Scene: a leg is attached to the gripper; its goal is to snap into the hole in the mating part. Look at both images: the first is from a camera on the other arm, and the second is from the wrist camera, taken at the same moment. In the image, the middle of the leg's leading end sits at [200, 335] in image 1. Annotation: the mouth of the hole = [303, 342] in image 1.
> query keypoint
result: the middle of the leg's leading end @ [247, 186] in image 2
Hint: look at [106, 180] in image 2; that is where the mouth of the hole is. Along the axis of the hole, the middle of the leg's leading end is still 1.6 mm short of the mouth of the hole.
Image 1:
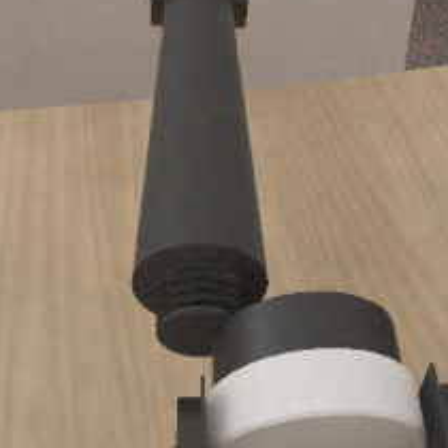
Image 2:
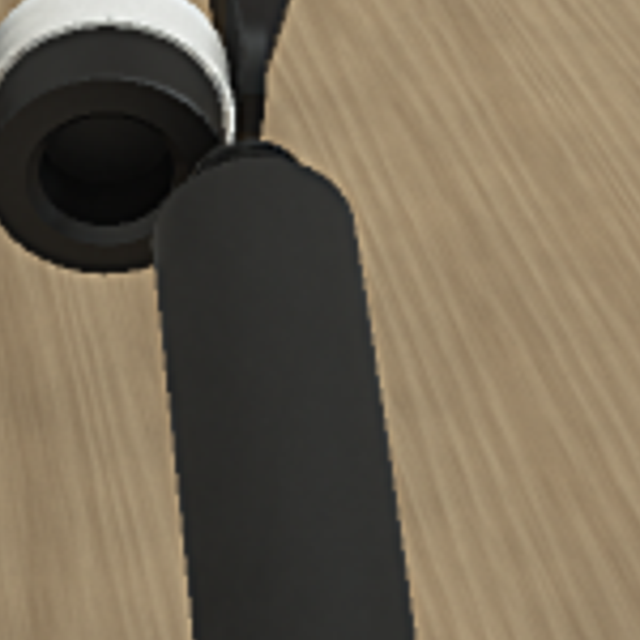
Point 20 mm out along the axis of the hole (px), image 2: [107, 279]
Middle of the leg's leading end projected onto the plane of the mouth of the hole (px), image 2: [246, 179]
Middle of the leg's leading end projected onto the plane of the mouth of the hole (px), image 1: [200, 343]
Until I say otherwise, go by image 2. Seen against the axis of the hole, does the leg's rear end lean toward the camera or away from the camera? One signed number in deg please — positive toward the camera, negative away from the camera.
0
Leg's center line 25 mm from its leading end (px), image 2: [263, 313]
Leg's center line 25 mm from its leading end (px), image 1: [199, 231]
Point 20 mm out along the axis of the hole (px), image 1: [294, 257]
